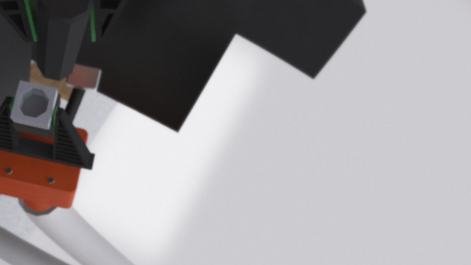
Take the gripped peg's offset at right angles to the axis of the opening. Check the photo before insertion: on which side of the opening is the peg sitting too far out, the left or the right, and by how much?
The right, 14.4 mm
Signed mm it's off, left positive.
-14.4 mm
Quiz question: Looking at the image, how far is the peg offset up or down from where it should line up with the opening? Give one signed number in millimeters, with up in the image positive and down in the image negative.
+6.7 mm
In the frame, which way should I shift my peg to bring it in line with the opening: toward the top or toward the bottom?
bottom
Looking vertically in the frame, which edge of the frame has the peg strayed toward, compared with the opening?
The top edge
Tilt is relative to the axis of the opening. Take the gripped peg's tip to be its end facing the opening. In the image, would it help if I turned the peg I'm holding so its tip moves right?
Yes
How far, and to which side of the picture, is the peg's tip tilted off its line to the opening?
4° to the left
